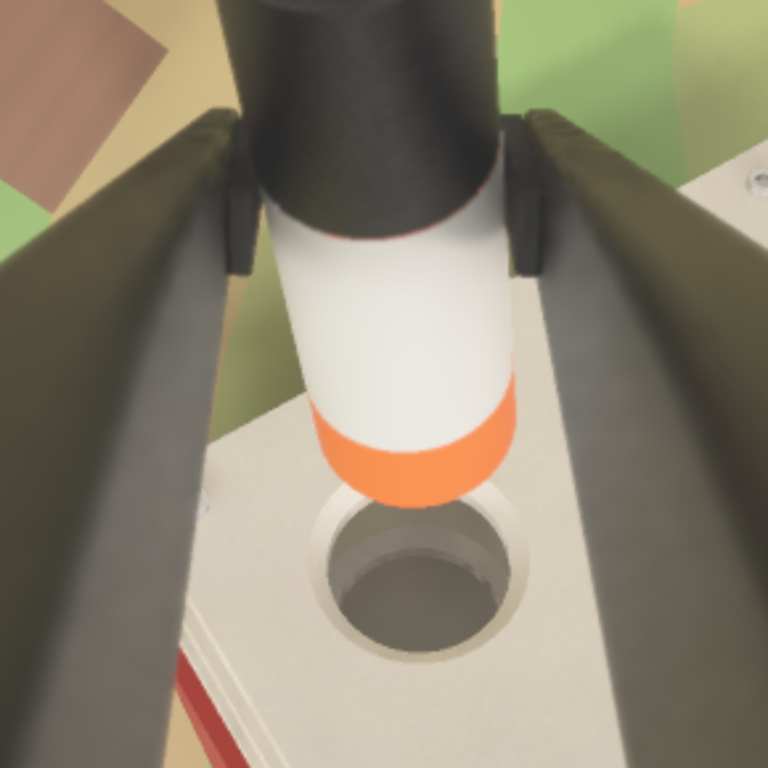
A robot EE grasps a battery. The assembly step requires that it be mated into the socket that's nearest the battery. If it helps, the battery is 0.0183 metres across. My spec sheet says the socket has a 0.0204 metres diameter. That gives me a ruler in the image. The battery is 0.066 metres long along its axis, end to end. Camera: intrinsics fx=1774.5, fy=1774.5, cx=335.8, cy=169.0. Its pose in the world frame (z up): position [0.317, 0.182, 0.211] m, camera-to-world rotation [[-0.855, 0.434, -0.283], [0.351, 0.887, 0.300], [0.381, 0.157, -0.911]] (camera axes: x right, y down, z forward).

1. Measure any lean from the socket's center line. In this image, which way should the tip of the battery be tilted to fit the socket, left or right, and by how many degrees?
Left, 4 degrees

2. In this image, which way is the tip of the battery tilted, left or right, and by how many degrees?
Right, 4 degrees

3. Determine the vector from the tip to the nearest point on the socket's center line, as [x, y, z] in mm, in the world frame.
[-2.2, -2.0, -2.6]

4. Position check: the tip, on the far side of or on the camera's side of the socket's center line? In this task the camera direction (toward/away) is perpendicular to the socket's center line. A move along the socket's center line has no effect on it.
Camera's side

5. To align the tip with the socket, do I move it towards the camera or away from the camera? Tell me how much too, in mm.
3.9 mm away

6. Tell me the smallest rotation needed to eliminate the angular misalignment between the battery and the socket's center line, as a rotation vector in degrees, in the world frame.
[-3, -2, -2]
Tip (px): (416, 418)
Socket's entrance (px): (418, 556)
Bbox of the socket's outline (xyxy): [326, 473, 511, 645]
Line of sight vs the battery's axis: 30 deg
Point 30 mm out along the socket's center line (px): (417, 424)
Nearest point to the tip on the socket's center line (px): (417, 381)
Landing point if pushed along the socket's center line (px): (417, 590)
